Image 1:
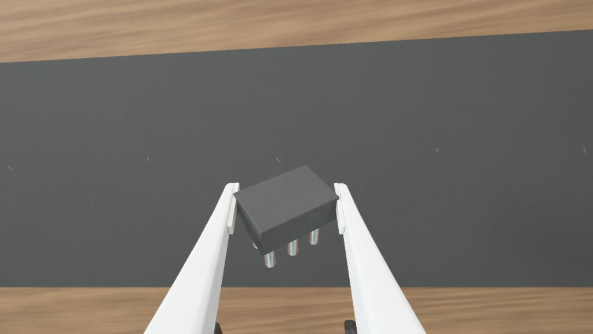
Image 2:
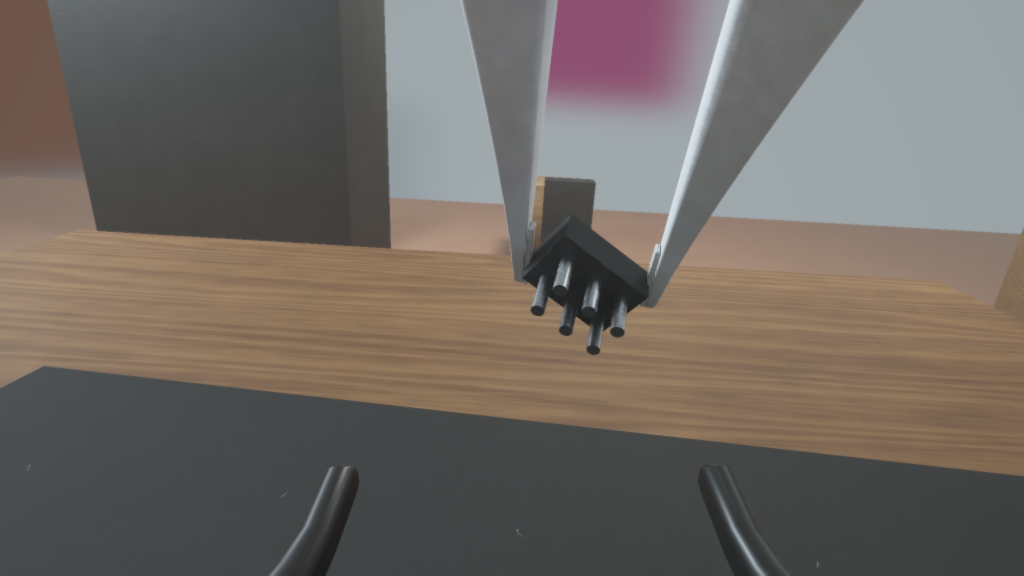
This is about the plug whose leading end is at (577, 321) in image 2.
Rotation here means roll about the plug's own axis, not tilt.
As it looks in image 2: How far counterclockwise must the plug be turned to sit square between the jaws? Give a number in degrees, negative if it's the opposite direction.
+31
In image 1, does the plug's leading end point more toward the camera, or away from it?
away
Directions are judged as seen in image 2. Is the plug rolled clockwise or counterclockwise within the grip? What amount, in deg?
31 degrees clockwise
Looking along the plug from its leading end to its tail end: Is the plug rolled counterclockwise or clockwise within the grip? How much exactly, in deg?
31 degrees clockwise
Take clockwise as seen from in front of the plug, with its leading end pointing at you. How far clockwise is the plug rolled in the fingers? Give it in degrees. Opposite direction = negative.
+31
